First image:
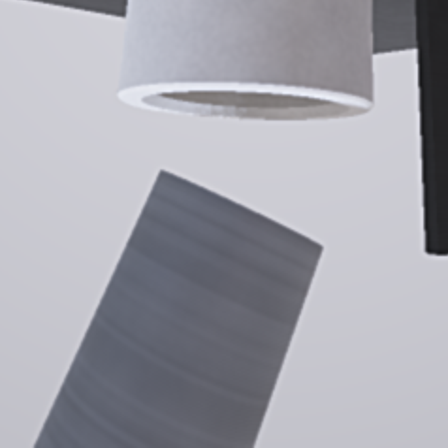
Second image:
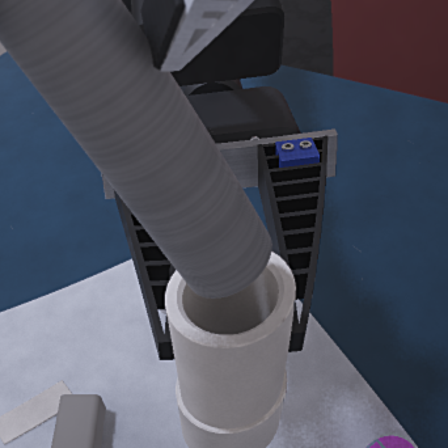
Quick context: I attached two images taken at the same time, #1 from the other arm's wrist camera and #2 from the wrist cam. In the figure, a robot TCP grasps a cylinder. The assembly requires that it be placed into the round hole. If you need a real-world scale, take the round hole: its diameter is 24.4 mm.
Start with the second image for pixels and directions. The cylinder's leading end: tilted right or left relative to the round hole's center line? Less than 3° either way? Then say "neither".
right
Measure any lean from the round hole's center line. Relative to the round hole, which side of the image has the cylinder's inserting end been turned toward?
Right
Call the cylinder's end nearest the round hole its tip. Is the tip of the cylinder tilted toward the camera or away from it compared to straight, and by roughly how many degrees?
Toward the camera, 2.5°
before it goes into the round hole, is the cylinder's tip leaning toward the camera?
yes
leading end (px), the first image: [240, 207]
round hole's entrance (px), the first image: [245, 106]
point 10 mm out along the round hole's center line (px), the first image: [241, 189]
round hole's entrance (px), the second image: [230, 290]
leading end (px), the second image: [228, 259]
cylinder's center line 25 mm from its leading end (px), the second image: [179, 187]
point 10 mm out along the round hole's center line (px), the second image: [229, 265]
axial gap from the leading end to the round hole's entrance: 12.1 mm
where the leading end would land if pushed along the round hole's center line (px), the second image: [230, 289]
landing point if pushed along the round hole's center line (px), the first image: [245, 105]
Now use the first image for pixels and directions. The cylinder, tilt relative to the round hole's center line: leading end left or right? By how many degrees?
21.1° right
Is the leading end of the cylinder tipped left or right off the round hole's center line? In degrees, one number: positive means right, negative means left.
+21.1
